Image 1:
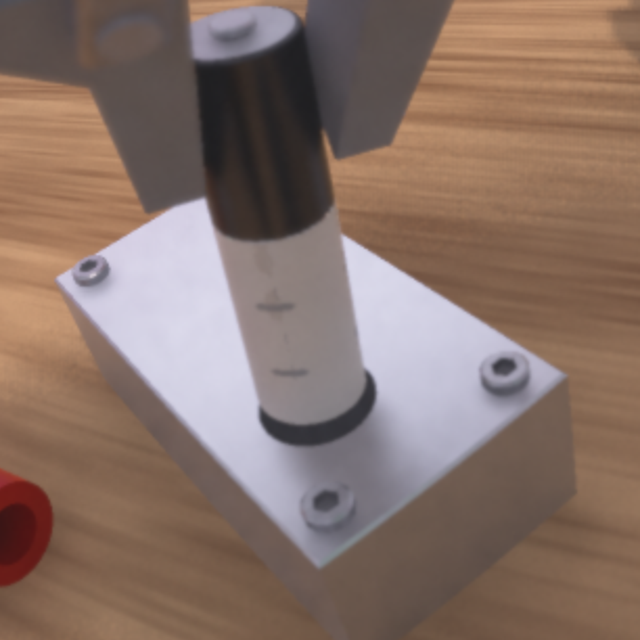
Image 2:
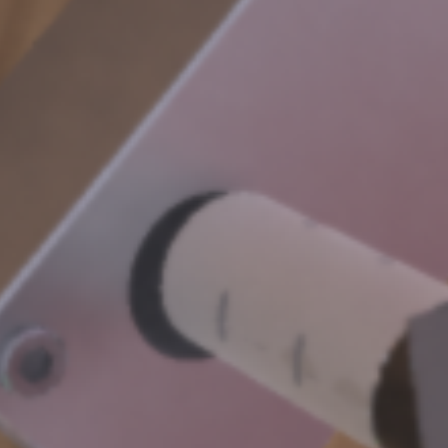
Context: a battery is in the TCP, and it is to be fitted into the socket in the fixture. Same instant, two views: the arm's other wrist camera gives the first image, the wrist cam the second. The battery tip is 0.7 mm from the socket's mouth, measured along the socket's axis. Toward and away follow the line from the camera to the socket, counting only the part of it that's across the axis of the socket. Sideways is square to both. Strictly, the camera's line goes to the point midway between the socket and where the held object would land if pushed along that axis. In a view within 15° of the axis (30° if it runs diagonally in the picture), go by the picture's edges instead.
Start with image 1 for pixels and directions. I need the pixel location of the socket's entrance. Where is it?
(316, 400)
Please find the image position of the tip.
(311, 386)
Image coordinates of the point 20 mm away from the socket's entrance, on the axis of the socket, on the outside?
(276, 283)
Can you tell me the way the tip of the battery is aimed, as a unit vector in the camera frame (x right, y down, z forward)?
[0.20, 0.83, 0.52]
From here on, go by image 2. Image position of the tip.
(226, 267)
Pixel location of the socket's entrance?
(205, 277)
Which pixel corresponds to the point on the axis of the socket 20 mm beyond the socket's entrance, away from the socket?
(341, 342)
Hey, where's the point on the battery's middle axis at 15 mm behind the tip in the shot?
(333, 325)
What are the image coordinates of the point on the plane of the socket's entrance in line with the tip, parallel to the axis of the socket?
(222, 265)
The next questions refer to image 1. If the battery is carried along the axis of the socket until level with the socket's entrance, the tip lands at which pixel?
(312, 390)
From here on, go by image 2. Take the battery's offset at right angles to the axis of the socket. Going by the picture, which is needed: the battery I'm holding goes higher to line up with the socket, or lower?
lower
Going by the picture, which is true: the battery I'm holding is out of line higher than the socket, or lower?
higher
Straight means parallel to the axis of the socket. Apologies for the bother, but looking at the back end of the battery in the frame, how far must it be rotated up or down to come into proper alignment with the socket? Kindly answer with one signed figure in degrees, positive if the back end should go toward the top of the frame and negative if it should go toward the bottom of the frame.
+2.7°
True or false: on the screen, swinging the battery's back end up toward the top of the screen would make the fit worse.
False
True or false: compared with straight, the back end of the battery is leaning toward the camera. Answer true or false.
false
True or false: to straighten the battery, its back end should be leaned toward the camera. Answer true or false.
true
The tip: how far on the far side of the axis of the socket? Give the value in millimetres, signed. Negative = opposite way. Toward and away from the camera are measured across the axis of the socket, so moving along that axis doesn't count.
1.1
